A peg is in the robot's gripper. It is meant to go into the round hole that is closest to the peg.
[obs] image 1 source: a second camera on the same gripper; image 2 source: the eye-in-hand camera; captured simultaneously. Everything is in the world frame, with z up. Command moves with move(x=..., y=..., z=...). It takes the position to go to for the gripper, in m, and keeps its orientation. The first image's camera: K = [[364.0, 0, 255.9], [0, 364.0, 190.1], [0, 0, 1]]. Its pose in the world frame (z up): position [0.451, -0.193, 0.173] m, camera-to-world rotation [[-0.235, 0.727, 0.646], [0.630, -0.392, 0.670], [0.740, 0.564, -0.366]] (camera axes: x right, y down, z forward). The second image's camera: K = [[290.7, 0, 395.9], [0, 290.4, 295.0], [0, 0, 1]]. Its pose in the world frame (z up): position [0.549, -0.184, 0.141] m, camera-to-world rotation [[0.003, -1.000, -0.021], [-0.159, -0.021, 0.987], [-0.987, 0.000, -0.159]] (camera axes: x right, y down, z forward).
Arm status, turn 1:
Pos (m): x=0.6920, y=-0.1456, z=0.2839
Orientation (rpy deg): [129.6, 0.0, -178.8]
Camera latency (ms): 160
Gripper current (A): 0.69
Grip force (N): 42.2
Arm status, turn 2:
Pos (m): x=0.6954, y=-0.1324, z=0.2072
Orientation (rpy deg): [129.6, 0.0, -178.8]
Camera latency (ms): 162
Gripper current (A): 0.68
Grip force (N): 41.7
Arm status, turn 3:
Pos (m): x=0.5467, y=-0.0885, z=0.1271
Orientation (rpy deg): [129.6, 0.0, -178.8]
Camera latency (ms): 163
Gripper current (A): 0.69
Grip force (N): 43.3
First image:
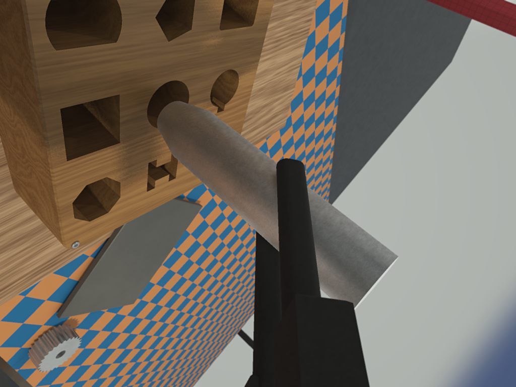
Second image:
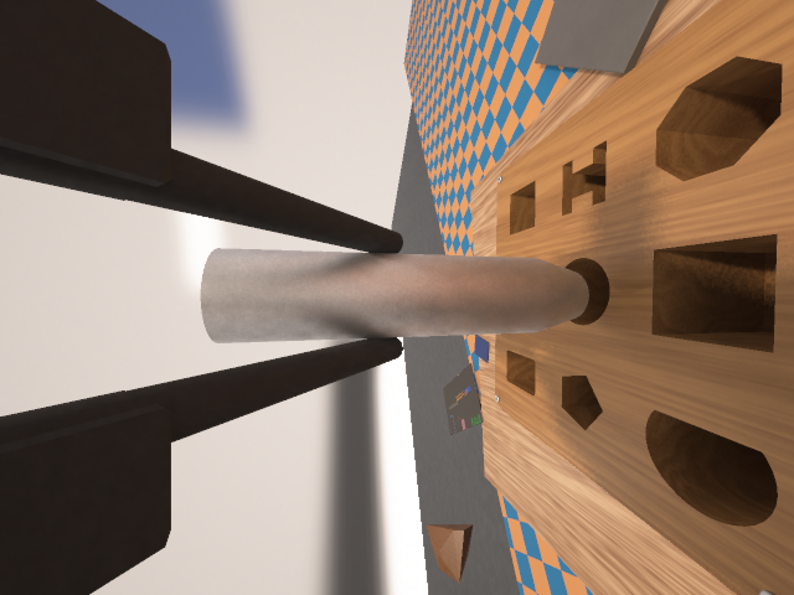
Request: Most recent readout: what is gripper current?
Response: 0.69 A
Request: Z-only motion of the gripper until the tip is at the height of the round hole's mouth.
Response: move(x=0.5467, y=-0.0885, z=0.1158)
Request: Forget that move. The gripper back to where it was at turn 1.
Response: move(x=0.6920, y=-0.1456, z=0.2839)
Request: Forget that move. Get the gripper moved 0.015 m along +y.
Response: move(x=0.5467, y=-0.0735, z=0.1271)
